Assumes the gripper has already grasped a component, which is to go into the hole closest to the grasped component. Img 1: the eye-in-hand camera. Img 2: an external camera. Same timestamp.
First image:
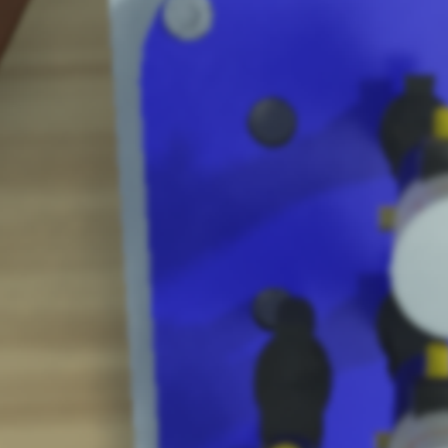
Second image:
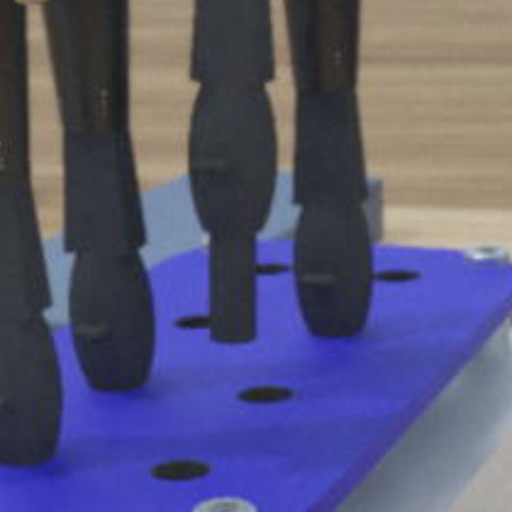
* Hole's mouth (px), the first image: x=274, y=310
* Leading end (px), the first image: x=295, y=313
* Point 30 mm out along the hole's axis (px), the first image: x=273, y=405
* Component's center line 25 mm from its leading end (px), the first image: x=291, y=417
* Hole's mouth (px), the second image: x=265, y=394
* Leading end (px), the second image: x=233, y=339
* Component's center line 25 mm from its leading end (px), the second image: x=232, y=61
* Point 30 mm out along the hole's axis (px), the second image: x=246, y=70
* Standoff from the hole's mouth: 6 mm
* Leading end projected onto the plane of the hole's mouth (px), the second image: x=236, y=397
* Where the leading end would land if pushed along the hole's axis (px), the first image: x=295, y=298
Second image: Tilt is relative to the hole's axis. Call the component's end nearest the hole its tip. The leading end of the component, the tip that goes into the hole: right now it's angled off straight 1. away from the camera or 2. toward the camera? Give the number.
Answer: 2
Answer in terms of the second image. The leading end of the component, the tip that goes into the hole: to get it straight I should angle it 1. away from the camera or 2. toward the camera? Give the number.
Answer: 1
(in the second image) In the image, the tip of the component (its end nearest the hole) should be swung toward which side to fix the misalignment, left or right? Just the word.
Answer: right
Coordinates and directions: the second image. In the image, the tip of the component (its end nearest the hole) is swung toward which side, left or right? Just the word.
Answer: left
